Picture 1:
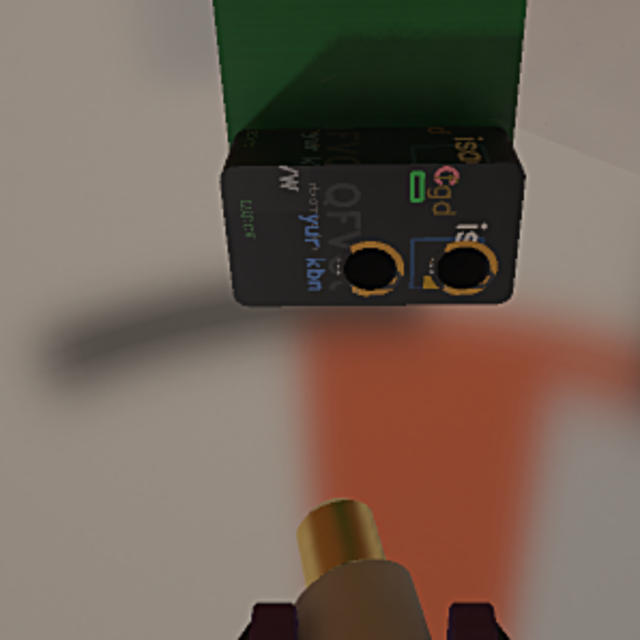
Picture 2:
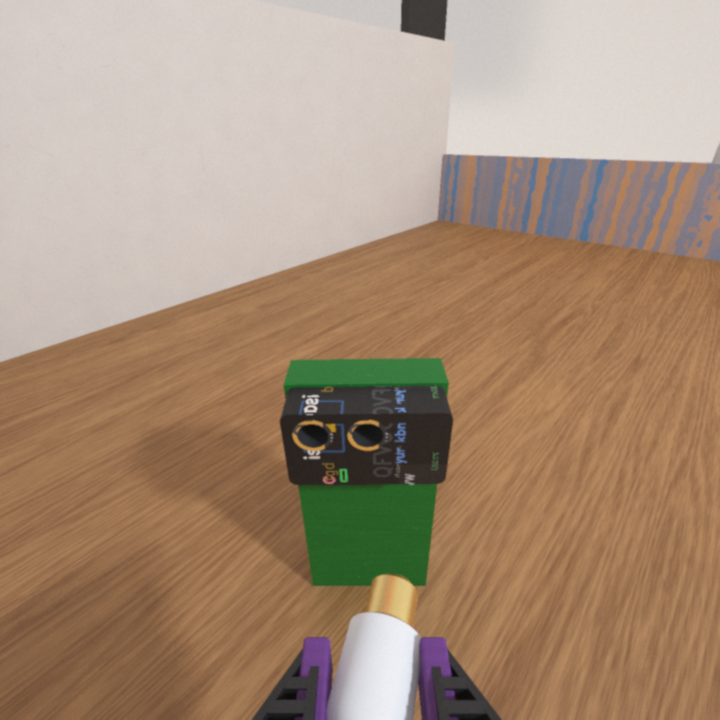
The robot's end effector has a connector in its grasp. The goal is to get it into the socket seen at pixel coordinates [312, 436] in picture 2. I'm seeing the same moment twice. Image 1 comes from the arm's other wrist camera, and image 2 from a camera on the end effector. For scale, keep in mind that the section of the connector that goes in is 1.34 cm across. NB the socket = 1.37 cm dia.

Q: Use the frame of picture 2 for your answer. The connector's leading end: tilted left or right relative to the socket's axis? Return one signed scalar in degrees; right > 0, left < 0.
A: 15
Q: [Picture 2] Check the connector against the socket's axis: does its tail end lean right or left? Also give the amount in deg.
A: left, 15°
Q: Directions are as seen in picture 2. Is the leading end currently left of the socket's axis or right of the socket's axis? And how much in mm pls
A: right, 31.3 mm
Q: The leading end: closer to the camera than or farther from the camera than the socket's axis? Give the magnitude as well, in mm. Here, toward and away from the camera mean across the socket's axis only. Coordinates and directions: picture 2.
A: closer, 4.1 mm
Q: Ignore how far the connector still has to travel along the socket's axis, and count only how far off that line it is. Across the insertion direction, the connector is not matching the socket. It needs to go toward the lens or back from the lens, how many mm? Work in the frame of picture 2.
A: Back from the lens, 4.1 mm.
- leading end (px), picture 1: (332, 516)
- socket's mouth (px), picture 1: (463, 268)
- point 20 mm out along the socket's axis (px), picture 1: (475, 322)
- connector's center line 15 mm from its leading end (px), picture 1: (354, 607)
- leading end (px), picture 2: (395, 583)
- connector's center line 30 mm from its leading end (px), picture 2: (370, 709)
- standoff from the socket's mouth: 65.1 mm
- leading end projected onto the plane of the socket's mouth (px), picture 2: (385, 432)
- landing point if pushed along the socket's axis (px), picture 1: (340, 275)
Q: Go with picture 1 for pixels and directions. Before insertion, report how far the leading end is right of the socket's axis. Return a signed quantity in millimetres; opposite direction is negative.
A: -31.6
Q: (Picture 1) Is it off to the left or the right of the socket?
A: left
